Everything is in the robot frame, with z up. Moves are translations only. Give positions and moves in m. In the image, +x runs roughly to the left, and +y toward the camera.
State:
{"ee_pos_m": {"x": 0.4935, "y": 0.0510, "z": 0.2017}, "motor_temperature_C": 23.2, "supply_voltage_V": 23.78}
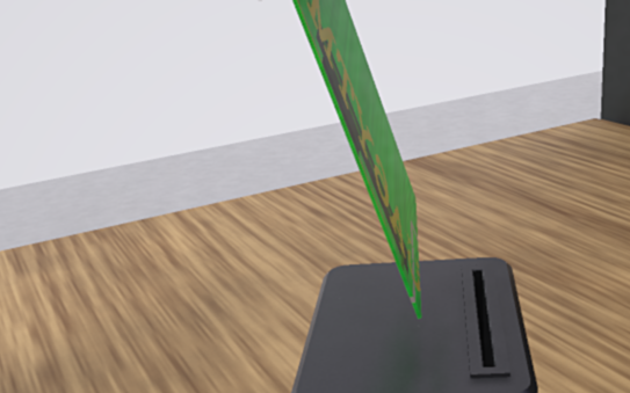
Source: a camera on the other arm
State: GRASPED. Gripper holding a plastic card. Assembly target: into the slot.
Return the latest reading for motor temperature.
23.2 C
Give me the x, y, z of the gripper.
{"x": 0.4935, "y": 0.0510, "z": 0.2017}
